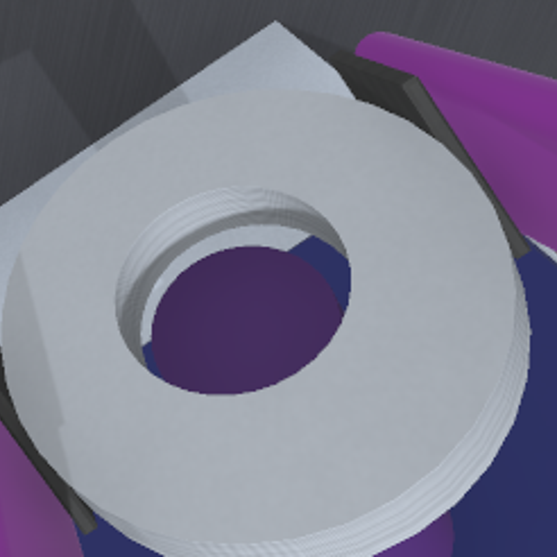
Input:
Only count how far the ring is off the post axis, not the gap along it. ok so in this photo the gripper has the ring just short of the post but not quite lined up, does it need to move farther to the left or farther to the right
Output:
farther to the left
